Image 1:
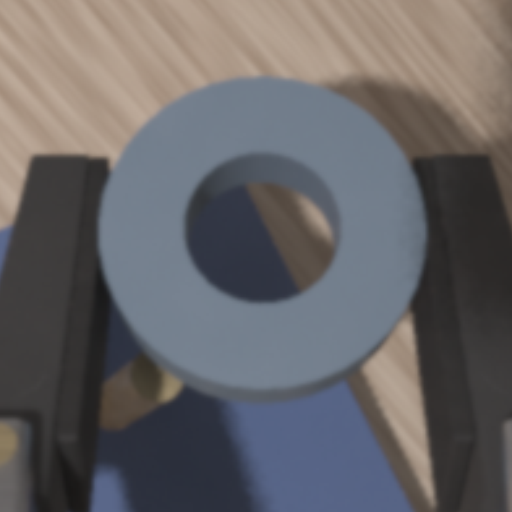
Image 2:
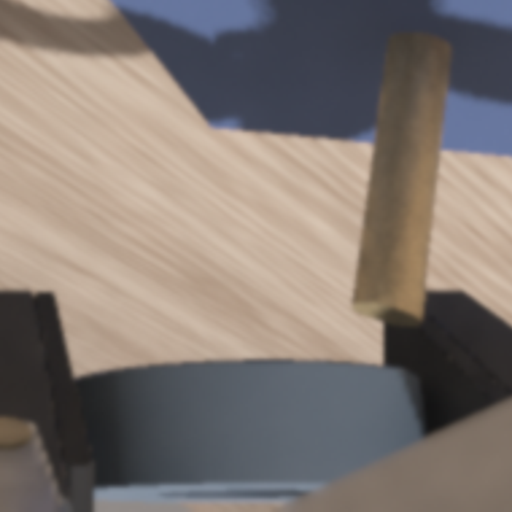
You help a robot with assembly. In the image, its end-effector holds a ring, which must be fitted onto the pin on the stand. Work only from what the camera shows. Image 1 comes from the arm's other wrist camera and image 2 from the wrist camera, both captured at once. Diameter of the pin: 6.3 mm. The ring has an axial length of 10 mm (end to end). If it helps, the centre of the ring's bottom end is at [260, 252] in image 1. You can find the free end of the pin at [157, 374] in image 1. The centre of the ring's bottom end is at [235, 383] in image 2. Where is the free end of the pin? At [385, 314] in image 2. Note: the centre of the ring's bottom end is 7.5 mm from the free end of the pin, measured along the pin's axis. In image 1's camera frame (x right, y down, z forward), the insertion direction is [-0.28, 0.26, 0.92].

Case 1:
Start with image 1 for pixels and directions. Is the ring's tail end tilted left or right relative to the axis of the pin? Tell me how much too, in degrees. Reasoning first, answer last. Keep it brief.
Leading end at [260, 252]
10 mm back along its center line: [262, 227]
If it were straight, that would be at [287, 229]
The difference has a component of 24.6 px left
At about 8.81 px/mm, that's 24.6 / 8.81 = 2.8 mm
Its tail end leans asin(2.8 / 10) = 16° that way, so its leading end points right
Final answer: left, 16°
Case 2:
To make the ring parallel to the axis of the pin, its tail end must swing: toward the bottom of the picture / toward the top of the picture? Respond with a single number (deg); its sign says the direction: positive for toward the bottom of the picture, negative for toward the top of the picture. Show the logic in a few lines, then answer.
Leading end at [260, 252]
10 mm back along its center line: [262, 227]
If it were straight, that would be at [287, 229]
The difference has a component of 1.3 px toward the top of the picture
At about 8.86 px/mm, that's 1.3 / 8.86 = 0.1 mm
Its tail end leans asin(0.1 / 10) = 1° that way, so its leading end points toward the bottom of the picture
Final answer: +1
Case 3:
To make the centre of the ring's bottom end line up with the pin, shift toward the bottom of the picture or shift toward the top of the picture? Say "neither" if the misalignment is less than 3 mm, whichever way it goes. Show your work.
Leading end at [260, 252], pin at [157, 374]
Gap along the axis ≈ 7.5 mm
Pushed straight on, it lands at [242, 267]
Its miss has a component of 112.6 px toward the top of the picture
Scale that way ≈ 8.26 px/mm
Offset = 112.6 / 8.26 = 13.6 mm
Final answer: down
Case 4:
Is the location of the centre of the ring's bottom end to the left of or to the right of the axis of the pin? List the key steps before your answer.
Leading end at [260, 252], pin at [157, 374]
Gap along the axis ≈ 7.5 mm
Pushed straight on, it lands at [242, 267]
Its miss has a component of 84.9 px right
Scale that way ≈ 8.17 px/mm
Offset = 84.9 / 8.17 = 10.4 mm
Final answer: right
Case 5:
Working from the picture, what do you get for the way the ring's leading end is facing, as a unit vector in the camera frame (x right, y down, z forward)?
[0.00, 0.28, 0.96]
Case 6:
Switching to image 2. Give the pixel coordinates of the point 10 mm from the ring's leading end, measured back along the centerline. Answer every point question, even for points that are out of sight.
[245, 492]
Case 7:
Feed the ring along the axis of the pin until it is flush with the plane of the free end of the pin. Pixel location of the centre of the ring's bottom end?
[248, 310]
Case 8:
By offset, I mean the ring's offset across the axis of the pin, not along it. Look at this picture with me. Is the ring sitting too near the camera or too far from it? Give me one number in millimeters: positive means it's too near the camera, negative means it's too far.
-11.3 mm
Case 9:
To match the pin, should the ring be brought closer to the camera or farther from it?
Closer
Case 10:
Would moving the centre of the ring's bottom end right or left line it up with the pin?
right
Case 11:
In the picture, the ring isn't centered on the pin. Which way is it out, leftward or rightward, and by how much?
Leftward, 12.9 mm
